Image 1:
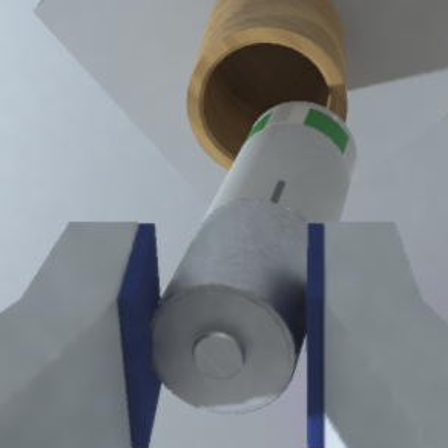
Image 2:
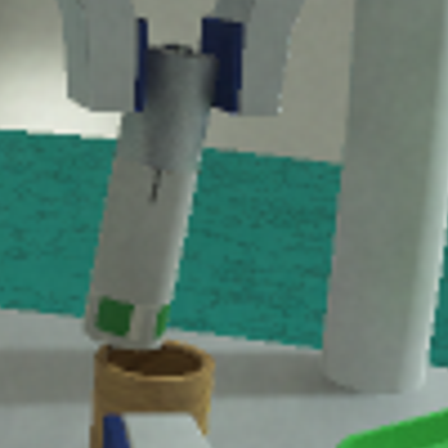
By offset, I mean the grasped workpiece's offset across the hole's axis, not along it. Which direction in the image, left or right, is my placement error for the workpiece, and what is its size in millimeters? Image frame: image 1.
Right, 6.3 mm
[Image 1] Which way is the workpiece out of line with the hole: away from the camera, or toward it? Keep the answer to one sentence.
It is out of line away from the camera.
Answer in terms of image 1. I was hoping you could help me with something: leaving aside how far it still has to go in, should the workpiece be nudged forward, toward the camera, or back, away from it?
forward
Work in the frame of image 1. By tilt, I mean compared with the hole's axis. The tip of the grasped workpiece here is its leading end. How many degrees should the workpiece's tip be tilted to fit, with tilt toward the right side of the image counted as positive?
-8°
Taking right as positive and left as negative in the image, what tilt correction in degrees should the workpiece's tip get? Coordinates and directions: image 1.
-8°
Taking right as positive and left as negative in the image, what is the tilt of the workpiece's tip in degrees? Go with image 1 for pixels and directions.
8°
